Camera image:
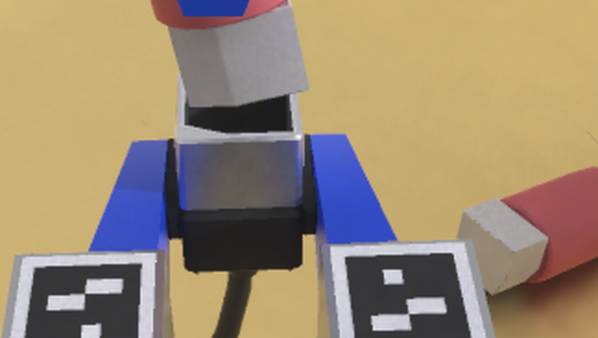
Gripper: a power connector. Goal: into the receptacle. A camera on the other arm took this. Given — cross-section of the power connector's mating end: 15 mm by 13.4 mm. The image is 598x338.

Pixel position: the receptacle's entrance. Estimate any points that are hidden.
[237, 100]
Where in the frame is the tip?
[246, 75]
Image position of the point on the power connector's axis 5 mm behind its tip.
[236, 36]
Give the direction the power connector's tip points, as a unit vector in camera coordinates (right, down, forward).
[0.23, 0.87, 0.44]
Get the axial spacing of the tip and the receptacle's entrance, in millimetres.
13.5 mm
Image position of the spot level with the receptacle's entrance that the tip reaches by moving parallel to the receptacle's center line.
[249, 169]
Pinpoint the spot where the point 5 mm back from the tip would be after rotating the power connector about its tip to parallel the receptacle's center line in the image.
[245, 37]
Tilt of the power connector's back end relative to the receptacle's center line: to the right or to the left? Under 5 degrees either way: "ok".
left
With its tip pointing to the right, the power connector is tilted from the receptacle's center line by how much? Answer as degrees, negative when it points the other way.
+11
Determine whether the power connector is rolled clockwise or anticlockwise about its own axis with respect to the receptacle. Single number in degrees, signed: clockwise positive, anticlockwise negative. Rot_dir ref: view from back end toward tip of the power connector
-2
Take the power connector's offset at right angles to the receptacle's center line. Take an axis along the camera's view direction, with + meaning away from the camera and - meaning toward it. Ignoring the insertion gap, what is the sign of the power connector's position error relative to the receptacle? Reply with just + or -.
-
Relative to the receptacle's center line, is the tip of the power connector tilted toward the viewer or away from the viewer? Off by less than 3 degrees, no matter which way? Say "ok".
toward
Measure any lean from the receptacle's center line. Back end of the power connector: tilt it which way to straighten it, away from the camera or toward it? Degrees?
Toward the camera, 7°
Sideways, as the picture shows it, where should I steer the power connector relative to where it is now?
Further left
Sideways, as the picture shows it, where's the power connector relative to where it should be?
Too far right
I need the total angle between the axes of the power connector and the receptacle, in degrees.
13 degrees
